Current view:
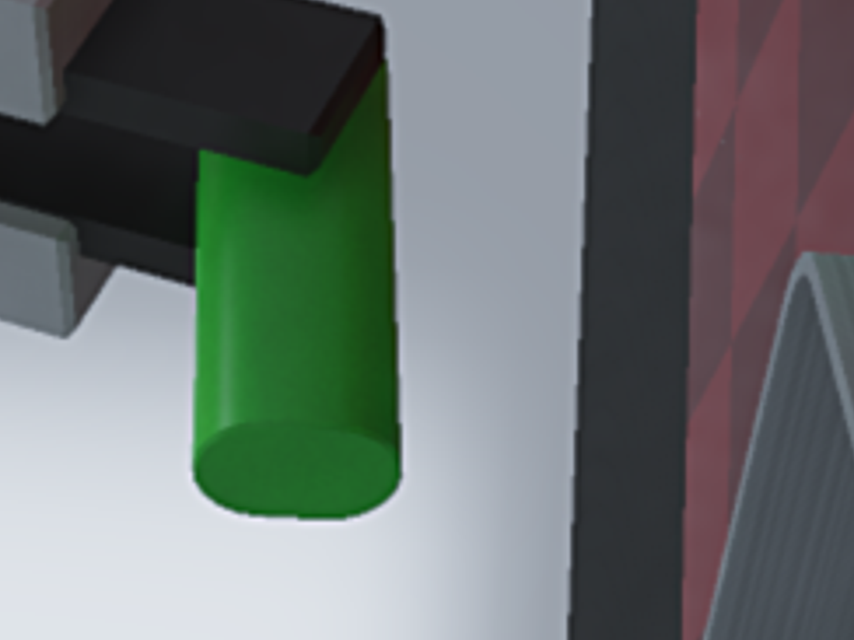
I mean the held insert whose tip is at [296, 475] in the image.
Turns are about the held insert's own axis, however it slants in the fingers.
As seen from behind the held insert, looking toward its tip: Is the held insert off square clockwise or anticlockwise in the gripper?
Anticlockwise
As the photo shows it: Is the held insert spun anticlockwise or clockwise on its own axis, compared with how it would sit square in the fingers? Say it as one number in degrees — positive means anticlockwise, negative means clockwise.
-6
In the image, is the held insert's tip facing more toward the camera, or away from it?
Toward
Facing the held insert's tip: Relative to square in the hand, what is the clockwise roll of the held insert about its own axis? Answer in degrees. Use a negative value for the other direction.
6
